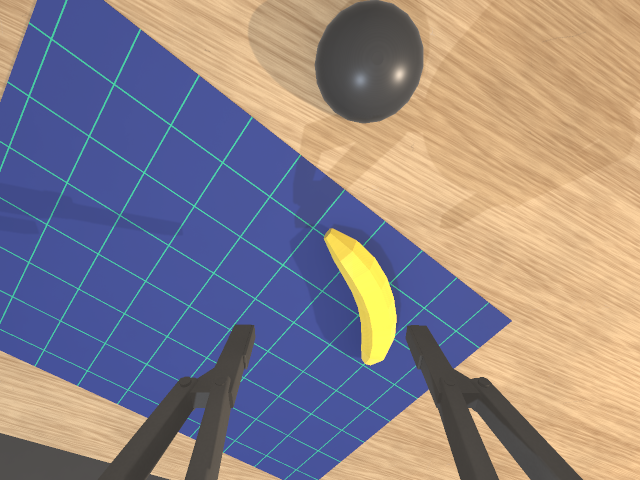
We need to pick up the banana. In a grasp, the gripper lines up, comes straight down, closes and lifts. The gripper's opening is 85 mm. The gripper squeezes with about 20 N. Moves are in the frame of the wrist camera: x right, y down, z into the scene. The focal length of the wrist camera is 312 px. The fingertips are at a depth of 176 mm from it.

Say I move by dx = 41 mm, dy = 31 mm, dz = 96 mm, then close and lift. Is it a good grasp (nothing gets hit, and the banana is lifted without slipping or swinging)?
Yes.
